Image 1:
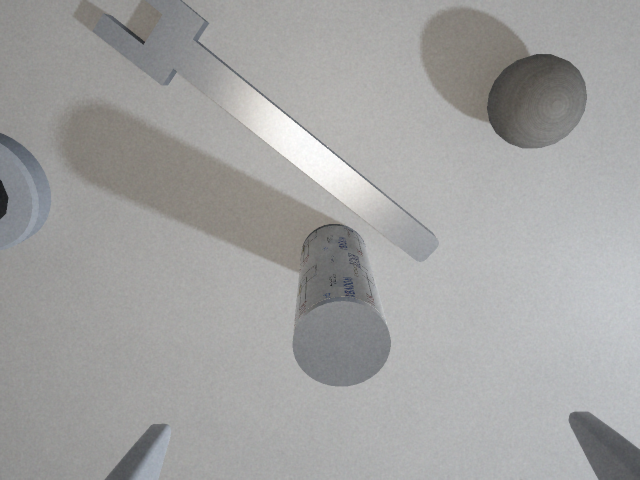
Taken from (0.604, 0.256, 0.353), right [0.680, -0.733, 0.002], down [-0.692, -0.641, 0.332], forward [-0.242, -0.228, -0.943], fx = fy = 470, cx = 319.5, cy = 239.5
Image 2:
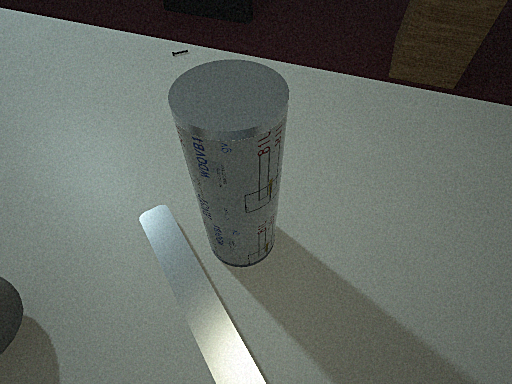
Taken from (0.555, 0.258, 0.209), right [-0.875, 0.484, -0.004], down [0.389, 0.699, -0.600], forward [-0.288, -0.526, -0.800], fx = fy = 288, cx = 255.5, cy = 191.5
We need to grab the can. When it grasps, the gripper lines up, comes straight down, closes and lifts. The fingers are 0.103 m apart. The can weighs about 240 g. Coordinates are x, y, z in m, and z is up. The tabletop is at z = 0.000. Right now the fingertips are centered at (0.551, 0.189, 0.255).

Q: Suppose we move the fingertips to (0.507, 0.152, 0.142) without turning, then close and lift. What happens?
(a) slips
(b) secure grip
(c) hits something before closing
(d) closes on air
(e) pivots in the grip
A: d
